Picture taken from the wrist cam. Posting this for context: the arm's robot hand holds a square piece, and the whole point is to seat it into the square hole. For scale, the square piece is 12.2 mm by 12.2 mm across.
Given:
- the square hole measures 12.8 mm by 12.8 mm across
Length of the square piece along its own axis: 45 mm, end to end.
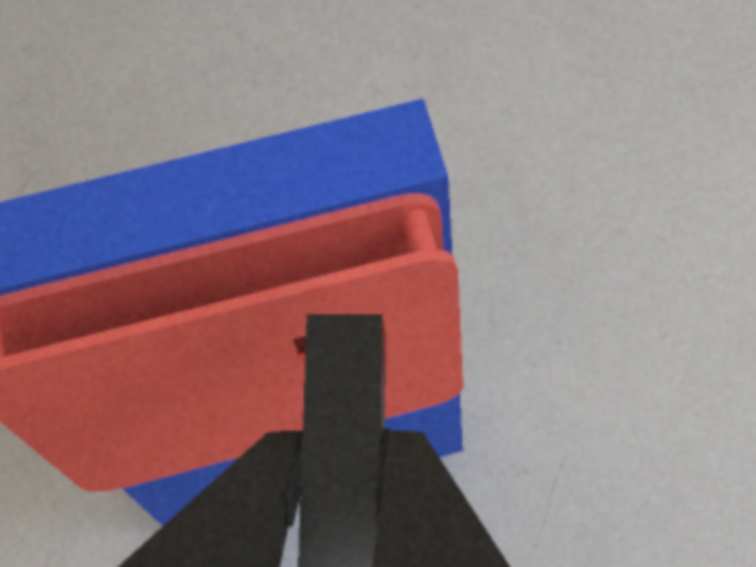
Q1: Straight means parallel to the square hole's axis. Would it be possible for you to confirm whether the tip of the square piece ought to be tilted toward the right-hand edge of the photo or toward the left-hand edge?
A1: It ought to be tilted toward the left-hand edge.
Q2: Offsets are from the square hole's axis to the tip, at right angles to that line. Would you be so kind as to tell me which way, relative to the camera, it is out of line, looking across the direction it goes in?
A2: Toward the camera
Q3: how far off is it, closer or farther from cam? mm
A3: closer, 42.7 mm
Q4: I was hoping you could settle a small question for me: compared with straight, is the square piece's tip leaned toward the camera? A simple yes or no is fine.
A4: Yes
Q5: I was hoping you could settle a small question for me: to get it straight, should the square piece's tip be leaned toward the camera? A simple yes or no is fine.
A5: No
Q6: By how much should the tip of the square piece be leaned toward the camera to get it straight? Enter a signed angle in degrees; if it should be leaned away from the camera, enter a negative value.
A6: -7.5°
